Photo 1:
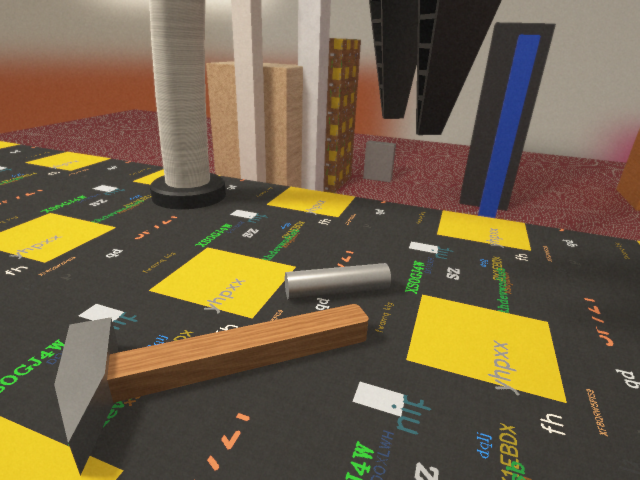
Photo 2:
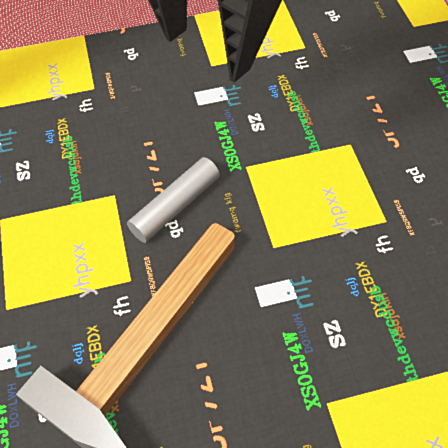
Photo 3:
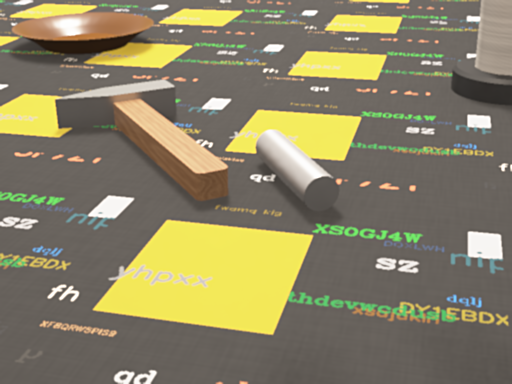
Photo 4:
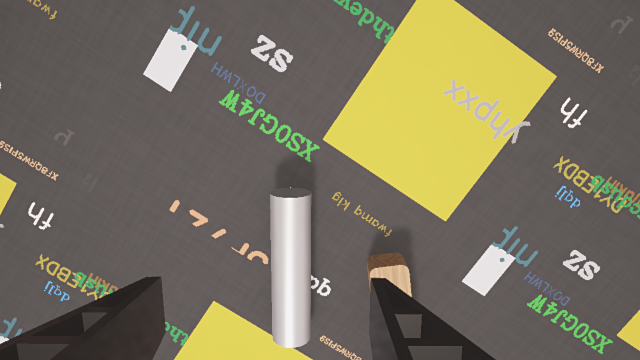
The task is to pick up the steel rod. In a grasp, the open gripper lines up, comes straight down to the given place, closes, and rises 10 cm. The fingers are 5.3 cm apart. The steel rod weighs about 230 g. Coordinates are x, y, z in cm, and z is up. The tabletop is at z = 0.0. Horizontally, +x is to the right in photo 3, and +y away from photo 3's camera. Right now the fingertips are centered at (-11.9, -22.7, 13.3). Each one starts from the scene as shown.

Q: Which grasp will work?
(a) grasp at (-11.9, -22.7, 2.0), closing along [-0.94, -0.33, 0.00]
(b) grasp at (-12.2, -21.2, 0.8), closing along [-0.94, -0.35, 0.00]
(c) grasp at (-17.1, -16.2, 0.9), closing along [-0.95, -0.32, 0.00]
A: (b)

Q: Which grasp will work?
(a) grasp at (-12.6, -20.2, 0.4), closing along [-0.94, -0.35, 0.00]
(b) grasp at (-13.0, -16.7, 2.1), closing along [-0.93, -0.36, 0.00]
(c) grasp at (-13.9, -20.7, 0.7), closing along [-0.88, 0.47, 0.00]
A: (a)

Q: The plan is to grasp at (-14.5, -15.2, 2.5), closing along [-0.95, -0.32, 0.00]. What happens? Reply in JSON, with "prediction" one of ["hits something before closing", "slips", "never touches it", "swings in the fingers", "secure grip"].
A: {"prediction": "never touches it"}

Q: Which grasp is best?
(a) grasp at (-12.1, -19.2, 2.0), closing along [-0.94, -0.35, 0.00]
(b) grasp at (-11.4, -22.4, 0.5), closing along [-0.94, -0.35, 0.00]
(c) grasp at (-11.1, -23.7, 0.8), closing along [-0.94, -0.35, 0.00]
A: (b)

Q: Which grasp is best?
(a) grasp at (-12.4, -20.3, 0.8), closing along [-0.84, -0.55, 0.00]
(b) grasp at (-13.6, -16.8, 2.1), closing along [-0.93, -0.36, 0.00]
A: (a)
